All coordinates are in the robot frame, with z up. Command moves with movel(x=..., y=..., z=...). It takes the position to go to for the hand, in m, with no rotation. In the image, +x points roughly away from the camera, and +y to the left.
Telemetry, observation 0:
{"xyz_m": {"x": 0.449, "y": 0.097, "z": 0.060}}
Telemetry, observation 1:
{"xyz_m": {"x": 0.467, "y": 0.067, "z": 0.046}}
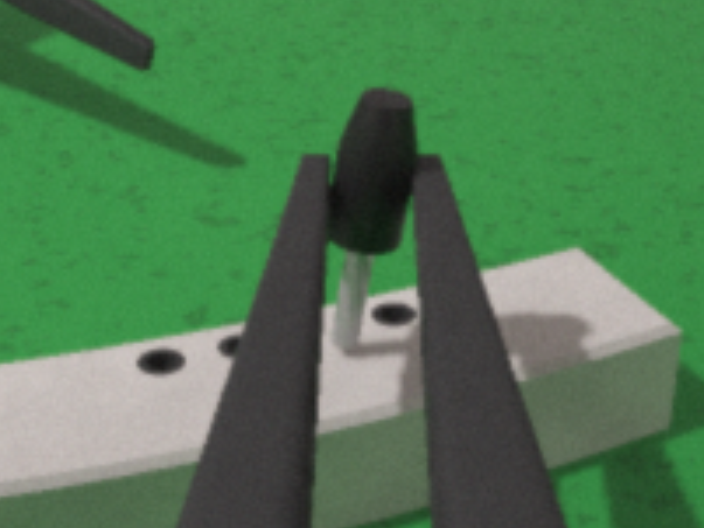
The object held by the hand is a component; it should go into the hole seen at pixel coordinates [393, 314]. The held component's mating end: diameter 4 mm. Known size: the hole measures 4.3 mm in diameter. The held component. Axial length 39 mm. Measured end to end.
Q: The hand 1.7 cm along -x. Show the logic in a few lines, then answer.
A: Now at {"x": 0.467, "y": 0.067, "z": 0.046}
Move by {"x": -0.017, "y": 0.000, "z": 0.000}
x: 0.467 - 0.017 = 0.450
y: 0.067 + 0.000 = 0.067
z: 0.046 + 0.000 = 0.046
Answer: movel(x=0.450, y=0.067, z=0.046)

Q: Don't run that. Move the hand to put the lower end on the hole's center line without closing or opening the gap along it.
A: movel(x=0.476, y=0.058, z=0.046)
